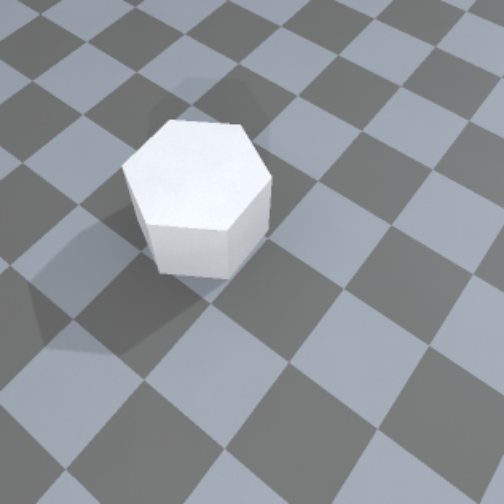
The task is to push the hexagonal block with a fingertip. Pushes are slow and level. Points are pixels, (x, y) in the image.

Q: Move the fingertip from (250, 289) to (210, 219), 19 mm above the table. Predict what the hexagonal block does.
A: It slides along with almost no turn.
